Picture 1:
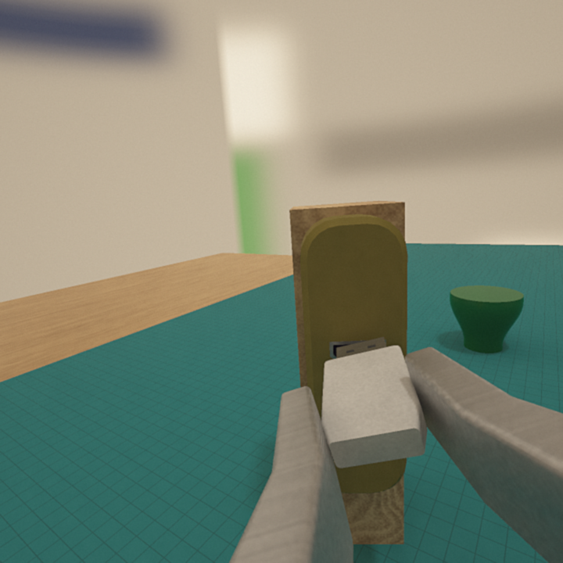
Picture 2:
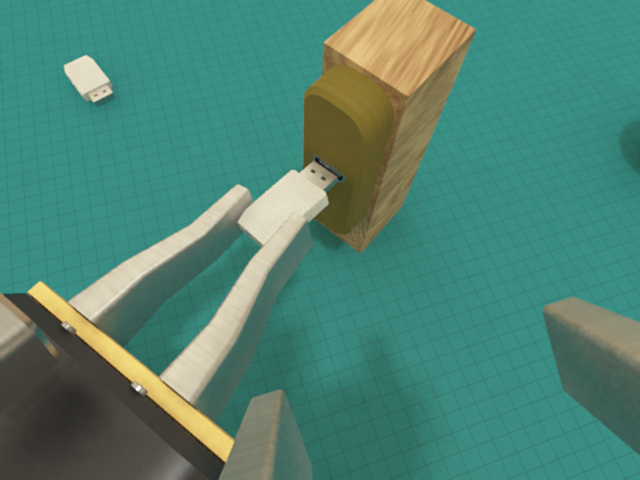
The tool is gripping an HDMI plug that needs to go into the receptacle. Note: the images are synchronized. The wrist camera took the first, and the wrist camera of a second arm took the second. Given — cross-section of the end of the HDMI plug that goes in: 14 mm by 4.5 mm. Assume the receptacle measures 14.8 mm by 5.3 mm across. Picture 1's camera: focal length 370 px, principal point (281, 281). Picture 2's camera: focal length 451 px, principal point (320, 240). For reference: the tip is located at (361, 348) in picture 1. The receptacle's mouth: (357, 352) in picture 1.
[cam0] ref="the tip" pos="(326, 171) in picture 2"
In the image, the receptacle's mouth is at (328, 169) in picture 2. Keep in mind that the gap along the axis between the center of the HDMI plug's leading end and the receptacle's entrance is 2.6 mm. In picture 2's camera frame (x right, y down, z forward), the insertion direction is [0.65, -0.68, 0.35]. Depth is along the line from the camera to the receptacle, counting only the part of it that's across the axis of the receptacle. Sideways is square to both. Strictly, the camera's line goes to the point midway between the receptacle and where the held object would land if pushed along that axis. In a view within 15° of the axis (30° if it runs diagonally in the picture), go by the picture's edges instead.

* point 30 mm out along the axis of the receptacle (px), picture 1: (376, 406)
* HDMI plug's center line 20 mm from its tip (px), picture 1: (367, 387)
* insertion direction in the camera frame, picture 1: [0.06, -0.22, 0.97]
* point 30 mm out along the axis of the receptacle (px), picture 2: (279, 217)
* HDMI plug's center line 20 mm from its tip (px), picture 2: (291, 203)
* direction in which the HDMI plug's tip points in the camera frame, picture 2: [0.71, -0.66, 0.25]
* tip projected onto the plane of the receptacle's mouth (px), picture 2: (330, 168)
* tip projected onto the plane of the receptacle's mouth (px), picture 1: (360, 345)
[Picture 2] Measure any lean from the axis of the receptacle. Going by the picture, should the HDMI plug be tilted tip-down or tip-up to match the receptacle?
tip-up
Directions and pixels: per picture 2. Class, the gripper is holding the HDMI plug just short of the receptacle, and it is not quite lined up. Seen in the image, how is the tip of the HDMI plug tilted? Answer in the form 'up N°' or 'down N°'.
down 3°
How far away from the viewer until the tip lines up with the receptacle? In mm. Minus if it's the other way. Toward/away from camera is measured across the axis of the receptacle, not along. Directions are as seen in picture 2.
2
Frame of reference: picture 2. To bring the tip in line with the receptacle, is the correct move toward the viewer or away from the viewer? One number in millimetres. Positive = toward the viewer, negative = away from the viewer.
-2
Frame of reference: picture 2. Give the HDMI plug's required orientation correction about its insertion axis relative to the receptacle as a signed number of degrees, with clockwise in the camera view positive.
14°
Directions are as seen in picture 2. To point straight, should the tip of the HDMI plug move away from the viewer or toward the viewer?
away
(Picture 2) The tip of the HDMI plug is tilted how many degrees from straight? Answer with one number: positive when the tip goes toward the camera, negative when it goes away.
+6°
